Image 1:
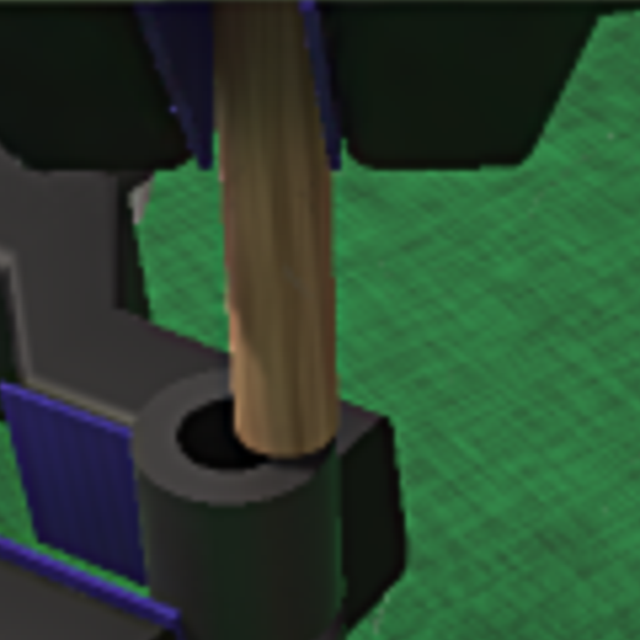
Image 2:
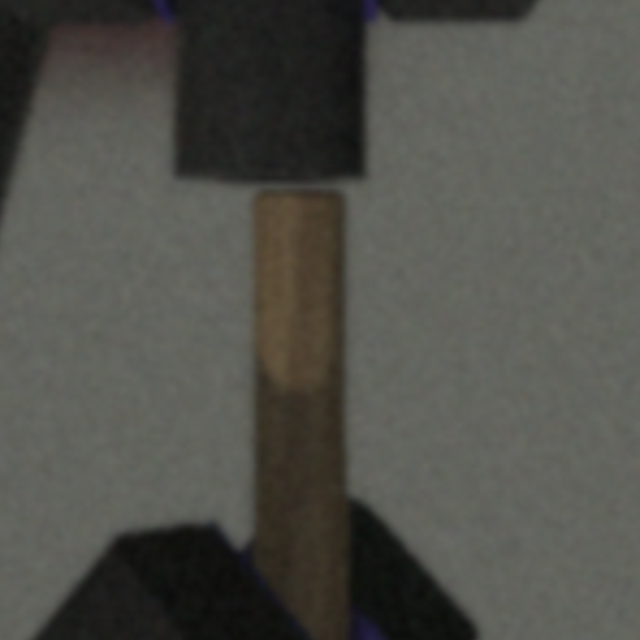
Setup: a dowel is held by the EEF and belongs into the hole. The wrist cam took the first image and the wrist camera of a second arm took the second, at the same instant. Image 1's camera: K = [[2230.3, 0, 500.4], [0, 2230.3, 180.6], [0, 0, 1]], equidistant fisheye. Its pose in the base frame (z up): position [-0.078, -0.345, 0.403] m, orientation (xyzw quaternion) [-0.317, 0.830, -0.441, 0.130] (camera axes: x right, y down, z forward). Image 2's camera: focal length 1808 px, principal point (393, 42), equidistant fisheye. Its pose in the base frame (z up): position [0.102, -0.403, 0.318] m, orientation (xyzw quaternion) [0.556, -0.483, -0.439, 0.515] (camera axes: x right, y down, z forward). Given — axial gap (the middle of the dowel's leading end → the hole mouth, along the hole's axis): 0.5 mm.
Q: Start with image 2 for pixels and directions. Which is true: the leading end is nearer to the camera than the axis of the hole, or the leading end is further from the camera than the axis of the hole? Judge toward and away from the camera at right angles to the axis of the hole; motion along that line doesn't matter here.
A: Further
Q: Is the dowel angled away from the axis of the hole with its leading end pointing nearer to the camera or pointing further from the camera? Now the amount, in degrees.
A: 0°
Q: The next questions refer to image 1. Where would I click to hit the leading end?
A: (287, 427)
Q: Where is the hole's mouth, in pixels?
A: (233, 434)
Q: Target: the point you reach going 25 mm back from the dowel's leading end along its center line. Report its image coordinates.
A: (271, 55)
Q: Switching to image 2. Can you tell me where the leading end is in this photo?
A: (299, 190)
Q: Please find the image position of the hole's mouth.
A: (269, 179)
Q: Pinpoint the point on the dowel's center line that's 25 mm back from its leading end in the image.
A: (300, 581)
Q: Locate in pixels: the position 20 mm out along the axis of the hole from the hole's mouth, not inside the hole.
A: (269, 501)
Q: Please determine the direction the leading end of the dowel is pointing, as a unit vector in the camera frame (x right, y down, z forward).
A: [0.00, -0.99, 0.13]
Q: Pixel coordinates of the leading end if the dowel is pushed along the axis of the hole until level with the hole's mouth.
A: (299, 182)
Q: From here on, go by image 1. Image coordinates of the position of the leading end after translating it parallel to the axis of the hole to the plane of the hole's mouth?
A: (287, 434)
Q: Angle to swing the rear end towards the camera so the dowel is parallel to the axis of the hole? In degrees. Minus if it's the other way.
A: 0
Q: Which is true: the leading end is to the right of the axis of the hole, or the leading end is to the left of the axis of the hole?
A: Right
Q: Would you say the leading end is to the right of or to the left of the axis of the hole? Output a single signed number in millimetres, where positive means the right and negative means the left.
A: 3.1
